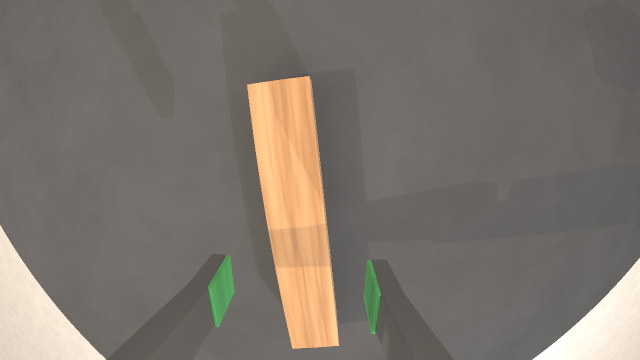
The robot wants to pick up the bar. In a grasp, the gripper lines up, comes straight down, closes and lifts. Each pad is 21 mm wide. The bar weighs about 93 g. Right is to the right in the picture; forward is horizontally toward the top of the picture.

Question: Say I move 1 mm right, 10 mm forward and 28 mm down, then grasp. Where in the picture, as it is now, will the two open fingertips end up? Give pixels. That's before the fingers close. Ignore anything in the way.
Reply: (245, 232) and (361, 235)

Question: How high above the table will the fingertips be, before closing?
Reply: 27 mm

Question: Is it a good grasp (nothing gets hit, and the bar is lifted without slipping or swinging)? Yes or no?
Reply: Yes

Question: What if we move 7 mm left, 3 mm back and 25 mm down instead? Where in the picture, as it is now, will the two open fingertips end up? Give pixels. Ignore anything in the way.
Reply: (232, 255) and (346, 259)
